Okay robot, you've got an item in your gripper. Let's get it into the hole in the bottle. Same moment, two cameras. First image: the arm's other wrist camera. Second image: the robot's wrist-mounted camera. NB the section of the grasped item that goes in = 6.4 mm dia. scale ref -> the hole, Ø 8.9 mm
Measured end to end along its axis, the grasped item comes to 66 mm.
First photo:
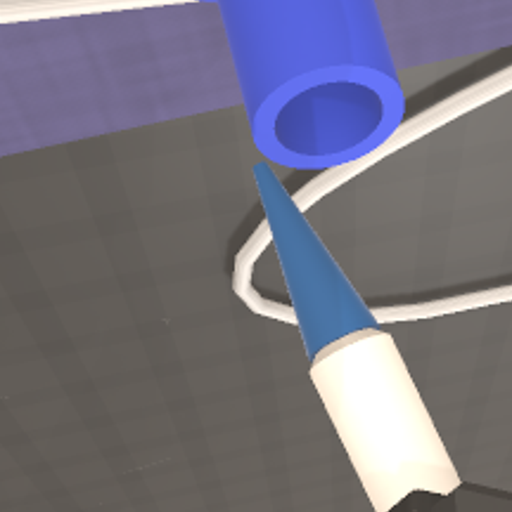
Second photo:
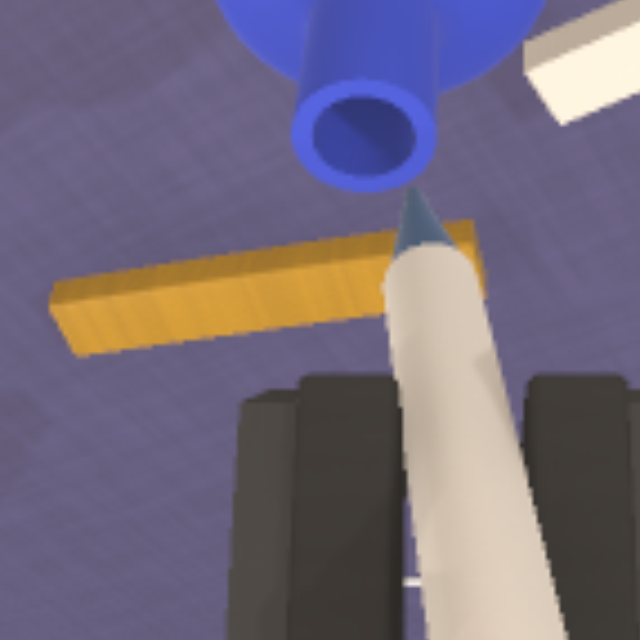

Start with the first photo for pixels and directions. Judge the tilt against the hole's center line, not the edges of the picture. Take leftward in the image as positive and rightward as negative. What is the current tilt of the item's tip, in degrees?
10°
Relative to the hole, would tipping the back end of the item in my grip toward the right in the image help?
No
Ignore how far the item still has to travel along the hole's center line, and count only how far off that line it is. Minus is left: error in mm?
-6.3 mm
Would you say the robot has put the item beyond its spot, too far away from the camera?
Yes
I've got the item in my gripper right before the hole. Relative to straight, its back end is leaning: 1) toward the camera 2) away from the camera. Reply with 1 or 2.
2
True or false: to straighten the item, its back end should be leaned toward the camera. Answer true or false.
true
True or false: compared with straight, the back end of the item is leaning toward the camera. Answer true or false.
false
